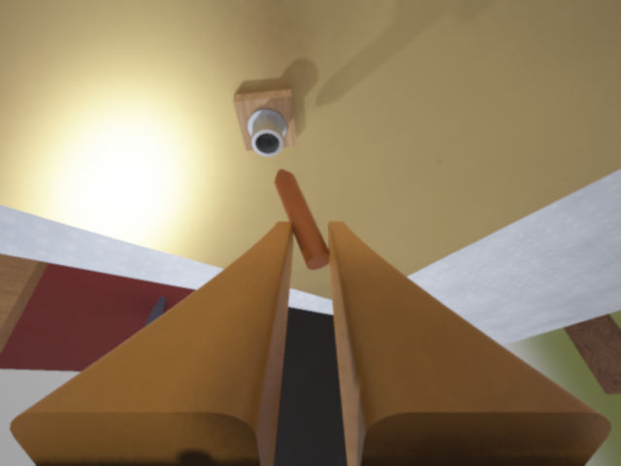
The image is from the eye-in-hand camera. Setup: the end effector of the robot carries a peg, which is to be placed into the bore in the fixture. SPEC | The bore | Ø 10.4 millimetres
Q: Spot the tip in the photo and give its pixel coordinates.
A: (281,172)
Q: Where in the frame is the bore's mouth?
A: (267,143)
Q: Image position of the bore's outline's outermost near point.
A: (266,133)
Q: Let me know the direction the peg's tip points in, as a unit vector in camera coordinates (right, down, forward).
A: [-0.33, -0.76, 0.57]
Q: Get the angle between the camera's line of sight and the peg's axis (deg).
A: 42°
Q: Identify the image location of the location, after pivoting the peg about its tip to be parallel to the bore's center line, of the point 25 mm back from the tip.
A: (283,212)
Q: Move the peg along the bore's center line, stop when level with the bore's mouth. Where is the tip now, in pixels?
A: (281,168)
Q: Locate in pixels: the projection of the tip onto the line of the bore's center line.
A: (267,147)
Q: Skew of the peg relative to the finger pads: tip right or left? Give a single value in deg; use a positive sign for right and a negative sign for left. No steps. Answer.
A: -19
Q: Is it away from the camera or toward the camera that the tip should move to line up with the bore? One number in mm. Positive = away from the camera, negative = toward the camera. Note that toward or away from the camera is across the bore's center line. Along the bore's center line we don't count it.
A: -13.7
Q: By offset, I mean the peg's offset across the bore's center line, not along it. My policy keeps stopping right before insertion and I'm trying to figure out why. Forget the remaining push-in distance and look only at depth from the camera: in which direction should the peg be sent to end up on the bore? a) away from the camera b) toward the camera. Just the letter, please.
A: b
